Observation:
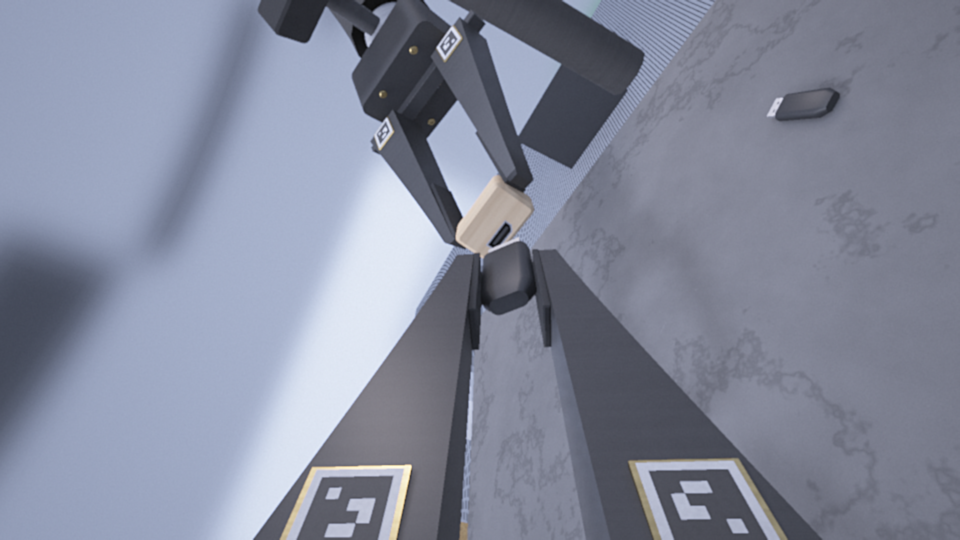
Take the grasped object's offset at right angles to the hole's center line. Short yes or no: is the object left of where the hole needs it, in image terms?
No

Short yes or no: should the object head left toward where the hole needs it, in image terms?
Yes

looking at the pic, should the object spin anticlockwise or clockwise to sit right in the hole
anticlockwise

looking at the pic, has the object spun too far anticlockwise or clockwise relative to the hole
clockwise

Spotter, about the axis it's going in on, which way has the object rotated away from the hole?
Clockwise

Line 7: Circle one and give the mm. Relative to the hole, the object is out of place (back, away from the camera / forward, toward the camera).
Forward, toward the camera, 4.8 mm
